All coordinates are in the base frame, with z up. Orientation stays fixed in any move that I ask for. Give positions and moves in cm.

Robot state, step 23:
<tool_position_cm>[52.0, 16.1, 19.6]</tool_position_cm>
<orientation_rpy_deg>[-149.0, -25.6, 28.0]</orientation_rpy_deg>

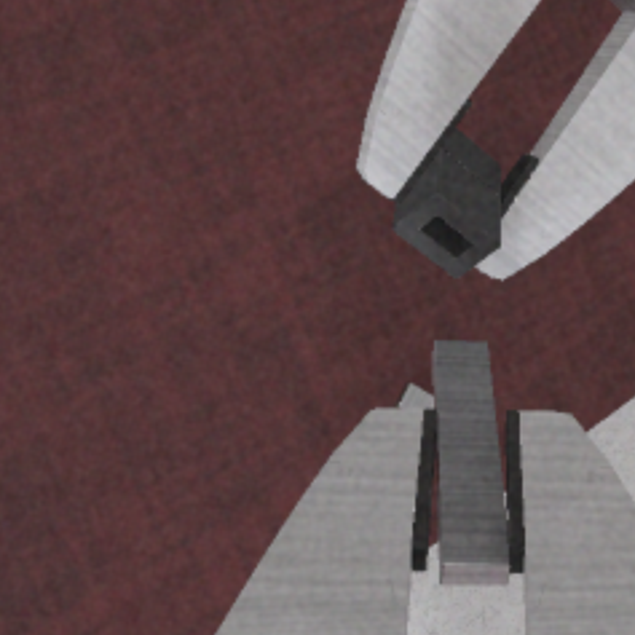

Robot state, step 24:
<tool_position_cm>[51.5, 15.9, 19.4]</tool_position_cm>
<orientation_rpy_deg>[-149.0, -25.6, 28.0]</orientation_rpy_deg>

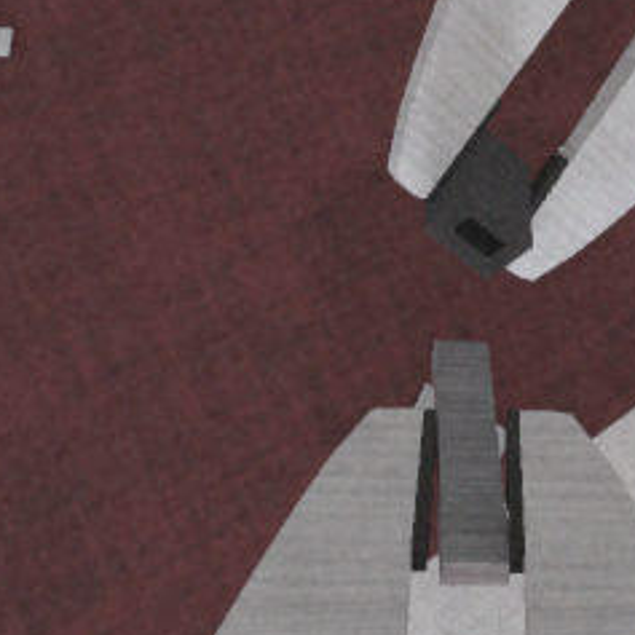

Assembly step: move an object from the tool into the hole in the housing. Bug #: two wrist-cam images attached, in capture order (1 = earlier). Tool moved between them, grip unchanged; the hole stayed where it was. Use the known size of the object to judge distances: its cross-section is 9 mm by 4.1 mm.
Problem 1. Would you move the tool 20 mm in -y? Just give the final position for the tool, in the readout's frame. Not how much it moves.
[51.5, 13.9, 19.4]
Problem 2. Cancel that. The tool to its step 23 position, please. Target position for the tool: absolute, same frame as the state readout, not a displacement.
[52.0, 16.1, 19.6]
